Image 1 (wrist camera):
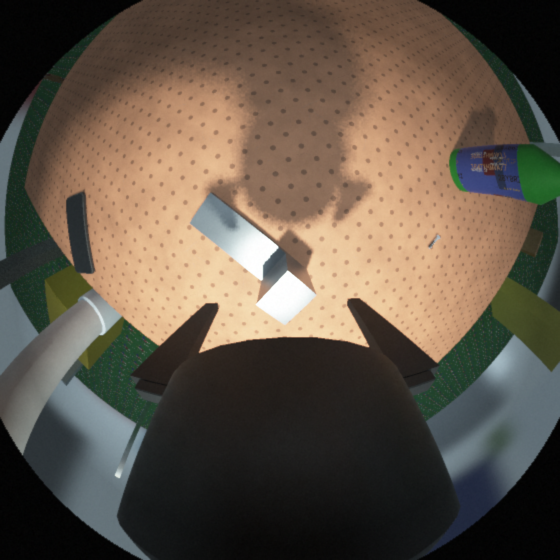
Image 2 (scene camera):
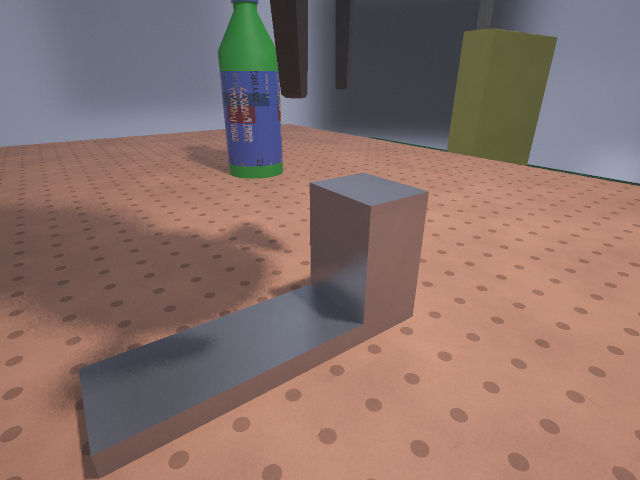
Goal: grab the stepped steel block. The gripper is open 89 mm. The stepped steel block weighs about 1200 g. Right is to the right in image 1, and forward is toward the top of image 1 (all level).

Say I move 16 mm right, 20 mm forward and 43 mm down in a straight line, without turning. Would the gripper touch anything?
No
